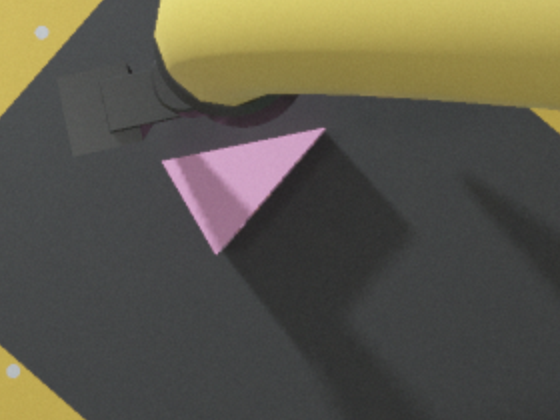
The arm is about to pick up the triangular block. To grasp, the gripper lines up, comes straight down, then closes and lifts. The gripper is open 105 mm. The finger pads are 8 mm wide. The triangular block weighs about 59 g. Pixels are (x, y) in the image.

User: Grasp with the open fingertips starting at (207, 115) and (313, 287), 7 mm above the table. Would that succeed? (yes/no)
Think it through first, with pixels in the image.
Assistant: Way in: clear.
The fingers overlap it by 24 mm from their tips.
Width at the pads: 39 mm
Once gripped, the pads press on it about 20° from head-on.
Weight: about 59 g
Center of mass: (236, 181), 4 mm horizontally from the middle of where it's gripped
The pads can hold that.
Answer: yes
